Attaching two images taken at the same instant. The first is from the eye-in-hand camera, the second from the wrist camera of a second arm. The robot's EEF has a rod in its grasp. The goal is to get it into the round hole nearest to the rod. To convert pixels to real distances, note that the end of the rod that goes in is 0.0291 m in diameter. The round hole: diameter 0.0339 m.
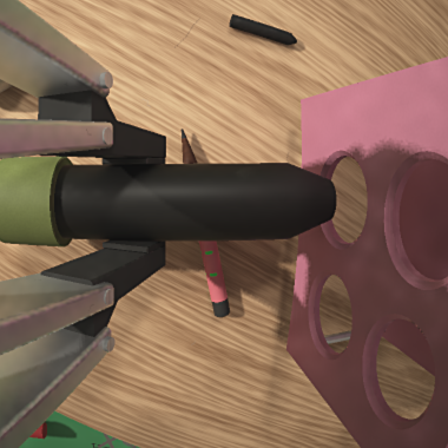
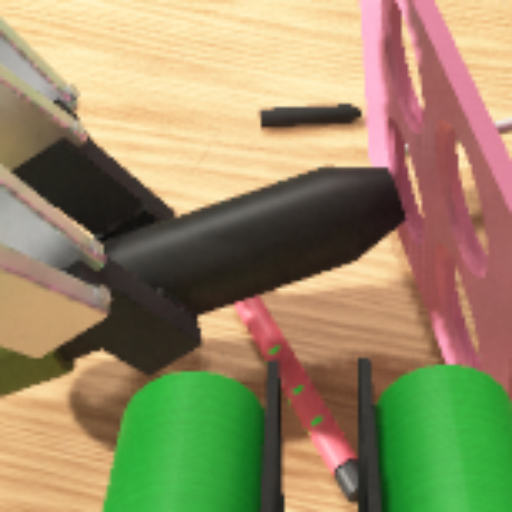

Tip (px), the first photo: (328, 199)
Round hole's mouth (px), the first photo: (339, 200)
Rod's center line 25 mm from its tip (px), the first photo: (268, 201)
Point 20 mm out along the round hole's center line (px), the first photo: (294, 201)
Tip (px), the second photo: (396, 194)
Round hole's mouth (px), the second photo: (404, 181)
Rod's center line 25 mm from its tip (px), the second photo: (315, 222)
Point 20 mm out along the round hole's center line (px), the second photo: (337, 197)
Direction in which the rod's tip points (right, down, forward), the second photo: [0.94, -0.32, 0.09]
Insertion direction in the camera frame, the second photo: [0.96, -0.22, 0.18]
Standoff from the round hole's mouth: 2 mm
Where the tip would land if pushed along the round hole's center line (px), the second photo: (404, 192)
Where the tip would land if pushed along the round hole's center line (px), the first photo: (333, 199)
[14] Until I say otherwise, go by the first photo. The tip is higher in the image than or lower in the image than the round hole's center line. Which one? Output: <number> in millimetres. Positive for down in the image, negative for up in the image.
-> 0
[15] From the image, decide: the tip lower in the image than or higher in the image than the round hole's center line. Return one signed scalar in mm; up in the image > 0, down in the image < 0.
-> 0
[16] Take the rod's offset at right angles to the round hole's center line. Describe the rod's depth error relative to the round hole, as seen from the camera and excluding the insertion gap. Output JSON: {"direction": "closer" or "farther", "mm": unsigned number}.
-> {"direction": "farther", "mm": 5}
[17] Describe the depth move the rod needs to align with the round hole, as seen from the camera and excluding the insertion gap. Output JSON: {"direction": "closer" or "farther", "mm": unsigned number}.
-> {"direction": "closer", "mm": 5}
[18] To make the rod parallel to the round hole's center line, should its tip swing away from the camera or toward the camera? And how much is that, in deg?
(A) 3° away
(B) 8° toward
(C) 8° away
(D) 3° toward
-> C
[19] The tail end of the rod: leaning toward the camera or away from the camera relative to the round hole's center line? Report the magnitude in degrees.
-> 8° away
